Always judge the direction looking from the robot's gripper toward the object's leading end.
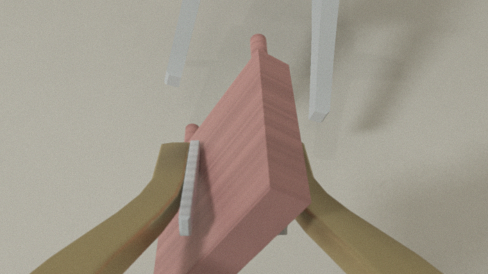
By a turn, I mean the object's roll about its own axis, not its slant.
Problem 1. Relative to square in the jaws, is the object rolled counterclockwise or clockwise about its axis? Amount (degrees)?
32 degrees clockwise
